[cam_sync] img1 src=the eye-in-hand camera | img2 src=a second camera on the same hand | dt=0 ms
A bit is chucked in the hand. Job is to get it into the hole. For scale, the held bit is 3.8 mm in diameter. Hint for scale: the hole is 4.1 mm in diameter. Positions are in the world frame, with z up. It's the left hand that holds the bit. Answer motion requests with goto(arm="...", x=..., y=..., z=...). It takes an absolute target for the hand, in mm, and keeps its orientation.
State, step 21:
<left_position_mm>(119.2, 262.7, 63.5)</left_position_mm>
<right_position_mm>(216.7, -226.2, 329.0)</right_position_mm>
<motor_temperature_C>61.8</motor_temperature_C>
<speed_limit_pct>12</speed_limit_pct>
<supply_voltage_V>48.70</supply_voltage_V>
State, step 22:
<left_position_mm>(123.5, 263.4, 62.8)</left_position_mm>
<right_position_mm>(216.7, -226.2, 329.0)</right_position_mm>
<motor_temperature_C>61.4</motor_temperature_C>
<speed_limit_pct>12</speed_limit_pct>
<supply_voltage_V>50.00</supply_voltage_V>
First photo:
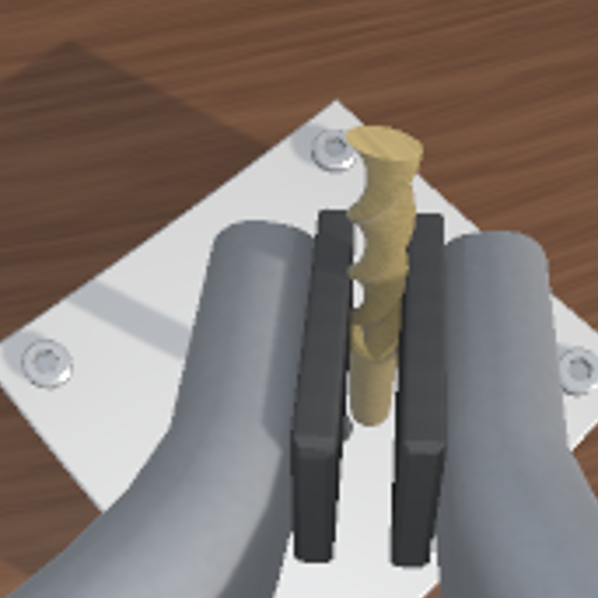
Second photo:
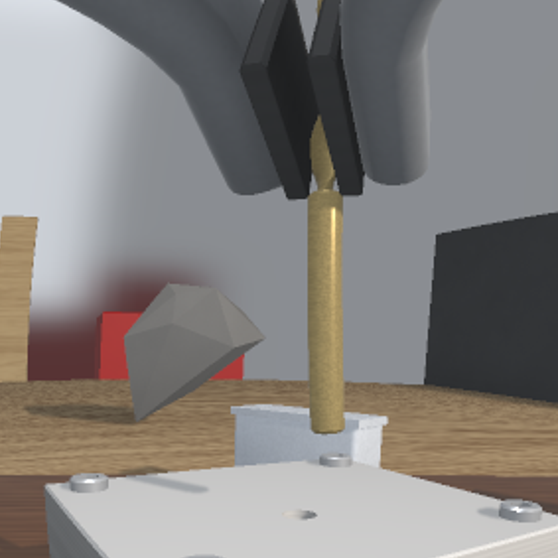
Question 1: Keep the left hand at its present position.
goto(arm="left", x=123.5, y=263.4, z=62.8)
